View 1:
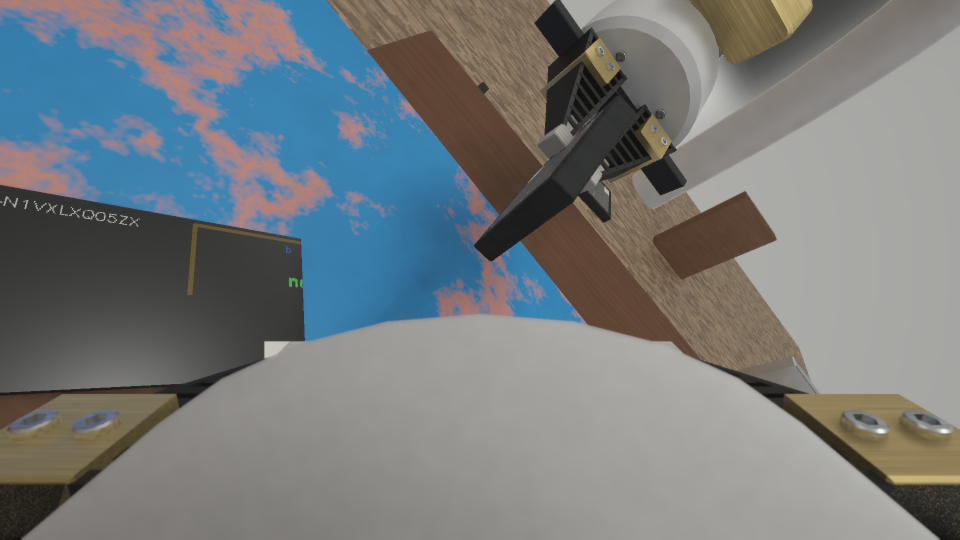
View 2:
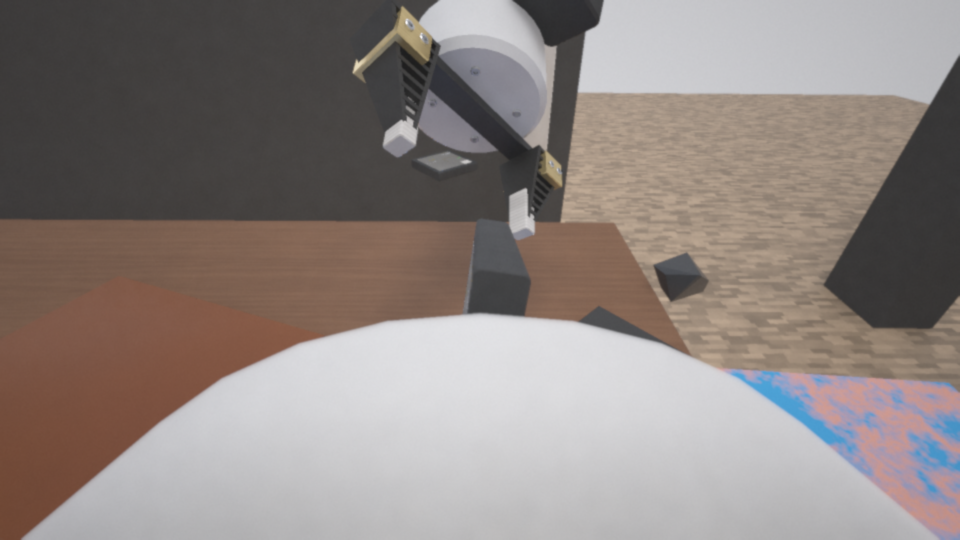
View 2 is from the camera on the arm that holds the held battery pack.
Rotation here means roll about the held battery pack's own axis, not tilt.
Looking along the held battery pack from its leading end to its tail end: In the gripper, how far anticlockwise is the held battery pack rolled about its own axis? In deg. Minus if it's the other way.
+9

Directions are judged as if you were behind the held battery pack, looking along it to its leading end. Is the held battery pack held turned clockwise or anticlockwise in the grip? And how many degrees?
clockwise, 9 degrees

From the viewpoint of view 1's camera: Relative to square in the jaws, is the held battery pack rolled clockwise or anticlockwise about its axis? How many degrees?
anticlockwise, 9 degrees

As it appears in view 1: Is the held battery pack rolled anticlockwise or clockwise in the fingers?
anticlockwise
